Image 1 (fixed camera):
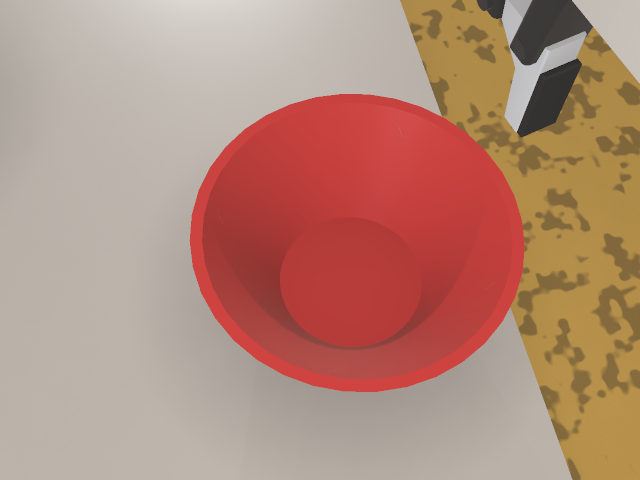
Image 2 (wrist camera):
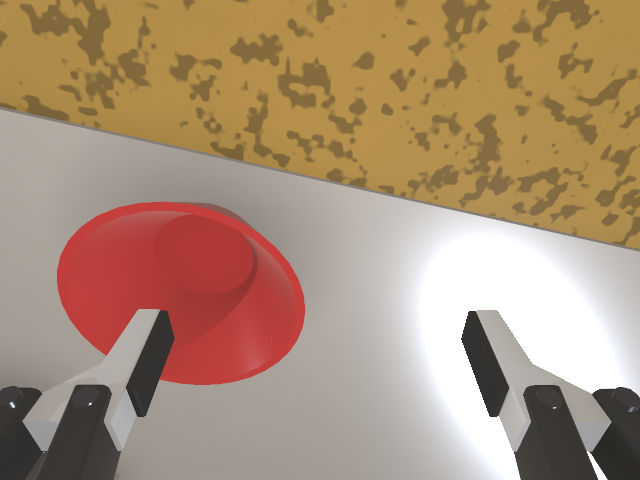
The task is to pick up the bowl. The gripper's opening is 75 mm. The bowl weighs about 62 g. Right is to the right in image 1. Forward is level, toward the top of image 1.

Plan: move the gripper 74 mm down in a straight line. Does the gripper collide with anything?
Yes
